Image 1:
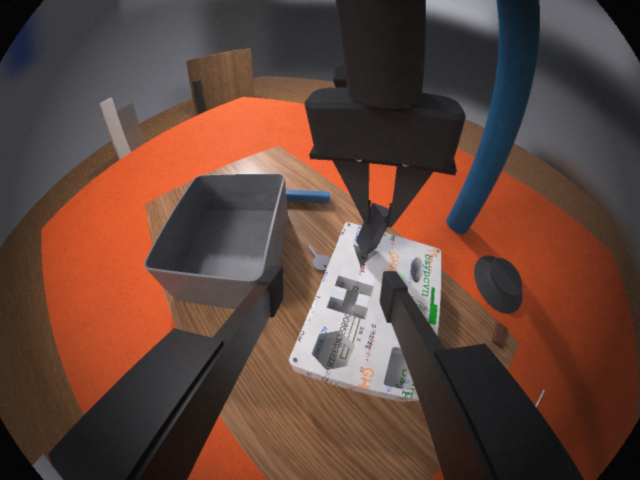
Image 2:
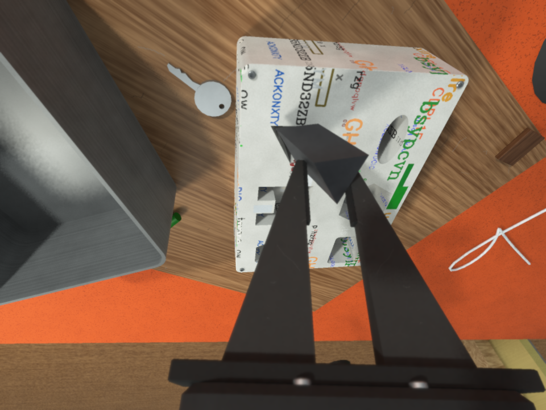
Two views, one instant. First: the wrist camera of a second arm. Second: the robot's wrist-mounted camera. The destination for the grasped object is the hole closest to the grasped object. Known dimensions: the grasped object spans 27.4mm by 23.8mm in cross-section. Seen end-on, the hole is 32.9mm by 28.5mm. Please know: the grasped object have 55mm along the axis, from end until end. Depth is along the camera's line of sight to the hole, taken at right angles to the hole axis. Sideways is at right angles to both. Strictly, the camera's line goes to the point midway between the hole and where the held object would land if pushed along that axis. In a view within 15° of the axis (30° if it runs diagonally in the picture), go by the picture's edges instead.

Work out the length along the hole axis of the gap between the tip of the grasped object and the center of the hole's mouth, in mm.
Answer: 5.6 mm
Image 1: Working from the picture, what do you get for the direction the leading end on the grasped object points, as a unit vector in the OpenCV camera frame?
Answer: [-0.25, 0.75, 0.61]
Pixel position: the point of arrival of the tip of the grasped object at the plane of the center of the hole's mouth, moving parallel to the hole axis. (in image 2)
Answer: (295, 133)
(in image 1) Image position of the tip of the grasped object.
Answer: (365, 248)
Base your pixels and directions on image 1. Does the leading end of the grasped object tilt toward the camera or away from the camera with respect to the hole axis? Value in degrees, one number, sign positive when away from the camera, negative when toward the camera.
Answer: -14
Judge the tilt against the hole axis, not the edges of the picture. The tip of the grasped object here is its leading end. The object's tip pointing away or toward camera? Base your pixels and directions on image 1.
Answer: toward
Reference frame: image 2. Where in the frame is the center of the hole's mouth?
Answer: (294, 139)
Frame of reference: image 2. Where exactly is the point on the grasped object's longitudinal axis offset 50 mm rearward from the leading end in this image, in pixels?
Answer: (335, 170)
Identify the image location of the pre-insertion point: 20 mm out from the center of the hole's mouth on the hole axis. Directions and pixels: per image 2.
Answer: (300, 157)
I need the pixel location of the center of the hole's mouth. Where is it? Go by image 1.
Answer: (364, 254)
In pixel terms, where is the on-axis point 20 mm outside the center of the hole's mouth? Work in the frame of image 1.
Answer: (367, 243)
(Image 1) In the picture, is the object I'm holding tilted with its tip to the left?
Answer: Yes
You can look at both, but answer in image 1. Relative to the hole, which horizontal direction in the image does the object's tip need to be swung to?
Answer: Right
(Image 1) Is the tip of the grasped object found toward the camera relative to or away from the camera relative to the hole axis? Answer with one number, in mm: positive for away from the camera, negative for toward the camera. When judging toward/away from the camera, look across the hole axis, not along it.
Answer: 4.2
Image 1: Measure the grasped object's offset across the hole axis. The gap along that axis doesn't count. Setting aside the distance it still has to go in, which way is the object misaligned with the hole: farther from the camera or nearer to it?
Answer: Farther
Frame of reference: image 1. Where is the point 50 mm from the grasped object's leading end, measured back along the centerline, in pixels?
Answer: (382, 213)
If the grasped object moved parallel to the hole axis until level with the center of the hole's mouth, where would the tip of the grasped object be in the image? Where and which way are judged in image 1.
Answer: (364, 251)
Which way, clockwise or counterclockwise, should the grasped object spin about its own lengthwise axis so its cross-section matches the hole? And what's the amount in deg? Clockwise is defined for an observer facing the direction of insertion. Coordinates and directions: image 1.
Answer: clockwise, 4 degrees
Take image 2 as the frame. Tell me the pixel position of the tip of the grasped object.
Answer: (296, 138)
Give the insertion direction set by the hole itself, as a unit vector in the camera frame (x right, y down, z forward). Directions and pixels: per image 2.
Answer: [-0.13, -0.68, 0.72]
